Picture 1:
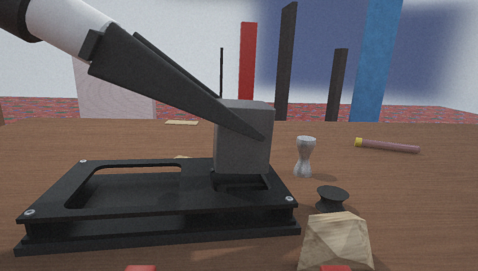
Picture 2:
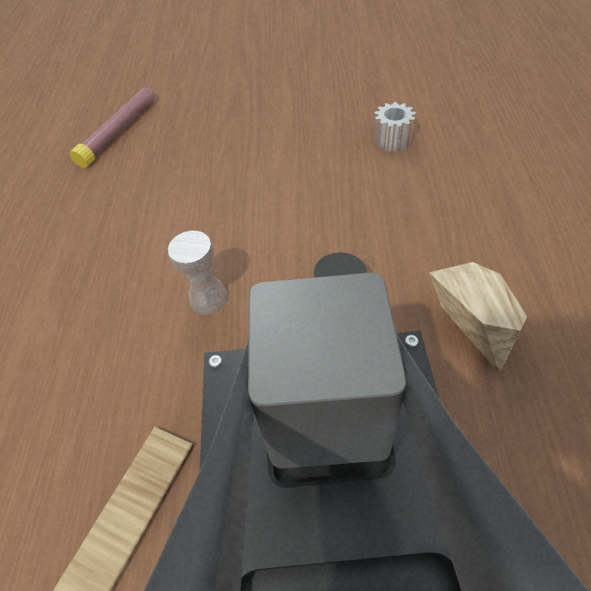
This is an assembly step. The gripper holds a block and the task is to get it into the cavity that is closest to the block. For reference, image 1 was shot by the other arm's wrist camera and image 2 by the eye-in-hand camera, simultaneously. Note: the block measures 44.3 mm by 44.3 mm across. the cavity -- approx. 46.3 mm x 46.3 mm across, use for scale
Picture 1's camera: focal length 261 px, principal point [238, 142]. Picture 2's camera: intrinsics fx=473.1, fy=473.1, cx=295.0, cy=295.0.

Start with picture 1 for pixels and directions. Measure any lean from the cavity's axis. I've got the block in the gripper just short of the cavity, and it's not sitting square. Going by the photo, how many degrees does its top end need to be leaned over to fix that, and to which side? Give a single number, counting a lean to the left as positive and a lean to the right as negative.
2°
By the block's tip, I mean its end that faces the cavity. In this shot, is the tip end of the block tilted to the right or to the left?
It's tilted to the left.
